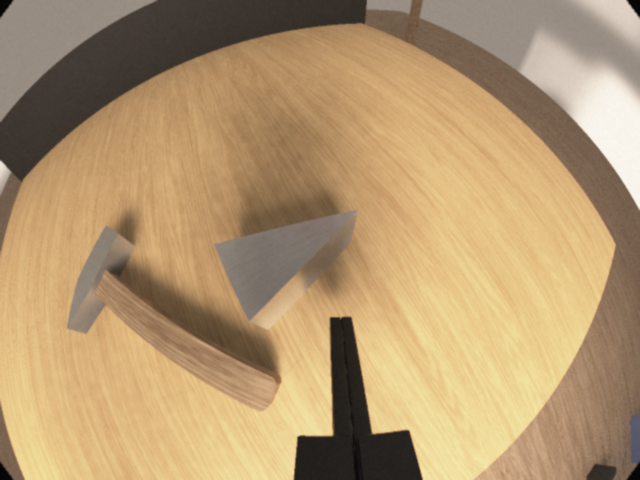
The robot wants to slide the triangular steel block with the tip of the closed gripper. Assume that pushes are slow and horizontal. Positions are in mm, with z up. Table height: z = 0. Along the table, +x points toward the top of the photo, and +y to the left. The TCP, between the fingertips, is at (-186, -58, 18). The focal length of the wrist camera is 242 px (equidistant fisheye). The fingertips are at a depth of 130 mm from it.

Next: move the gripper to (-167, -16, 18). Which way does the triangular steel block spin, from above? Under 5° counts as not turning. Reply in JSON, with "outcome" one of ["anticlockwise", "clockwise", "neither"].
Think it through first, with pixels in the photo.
The push goes from (340, 322) to (267, 290).
In the photo, it goes mostly left.
The center of mass is at (280, 269).
The push's line passes below the center of mass.
Pushing left, below the center of mass, turns it clockwise.
Answer: {"outcome": "clockwise"}
